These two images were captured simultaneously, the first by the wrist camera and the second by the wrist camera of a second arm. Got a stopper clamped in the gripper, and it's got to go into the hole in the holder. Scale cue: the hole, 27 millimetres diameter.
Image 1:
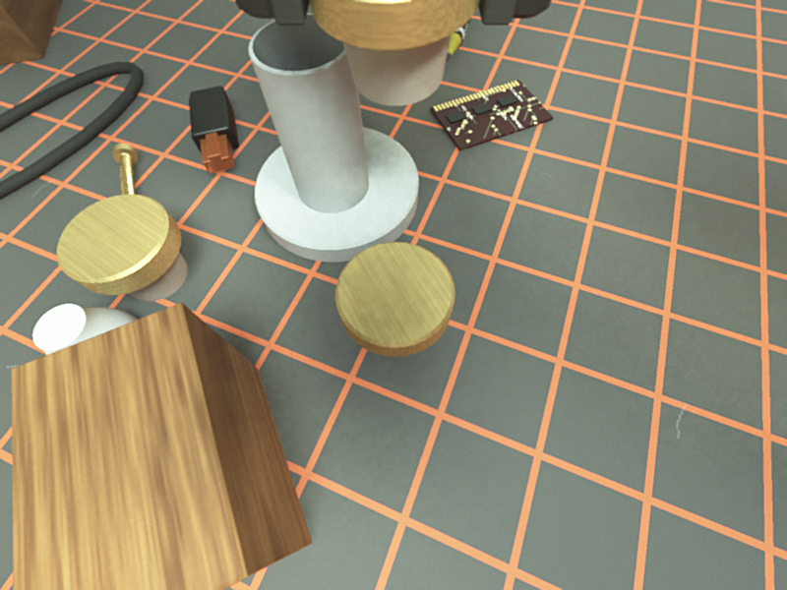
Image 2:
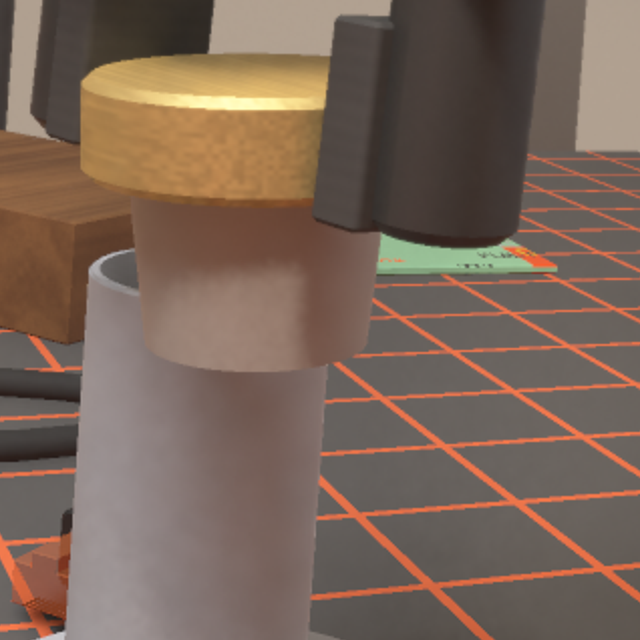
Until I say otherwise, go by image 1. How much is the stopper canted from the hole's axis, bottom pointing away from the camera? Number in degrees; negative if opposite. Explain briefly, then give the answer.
Bottom at (398,74)
10 mm back along its center line: (396,34)
If it were straight, that would be at (397,33)
The difference has a component of 1.0 px towards the camera
At about 2.5 px/mm, that's 1.0 / 2.5 = 0.4 mm
Its tail end leans asin(0.4 / 10) = 2° that way, so its bottom points away from the camera
=> 2
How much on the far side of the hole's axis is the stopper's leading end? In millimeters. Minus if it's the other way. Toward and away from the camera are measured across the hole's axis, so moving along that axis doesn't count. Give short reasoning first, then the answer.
Image 1: bottom at (398,74), hole at (300,41)
Image 2: bottom at (256,339), hole at (212,272)
Let g be the gap along the axis, d the offset away from image 1's camera, and s the offset to the right in image 1
s ≈ 25.0 mm
In image 1 it looks -10.5 mm out along the axis: 0.88 g + 0.48 d - 0.05 s = -10.5
In image 2 it looks 5.0 mm across the axis (right is positive): 0.66 d + 0.75 s = 5.0
Solving: g = 0.9 mm, d = -20.8 mm
=> -20.8
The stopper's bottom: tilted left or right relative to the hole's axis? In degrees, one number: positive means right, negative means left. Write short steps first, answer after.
Bottom at (398,74)
10 mm back along its center line: (396,34)
If it were straight, that would be at (397,33)
The difference has a component of 1.4 px left
At about 4.23 px/mm, that's 1.4 / 4.23 = 0.3 mm
Its tail end leans asin(0.3 / 10) = 2° that way, so its bottom points right
=> 2
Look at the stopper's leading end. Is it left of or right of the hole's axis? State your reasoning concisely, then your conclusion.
Bottom at (398,74), hole at (300,41)
Gap along the axis ≈ 0.8 mm
Pushed straight in, it lands at (398,77)
Its miss has a component of 92.2 px right
Scale that way ≈ 3.69 px/mm
Offset = 92.2 / 3.69 = 25.0 mm
=> right
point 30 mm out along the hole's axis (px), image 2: (228,26)
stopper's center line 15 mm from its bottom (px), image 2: (258,196)
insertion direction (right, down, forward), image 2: [-0.07, 1.00, 0.04]
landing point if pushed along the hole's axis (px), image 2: (255,346)
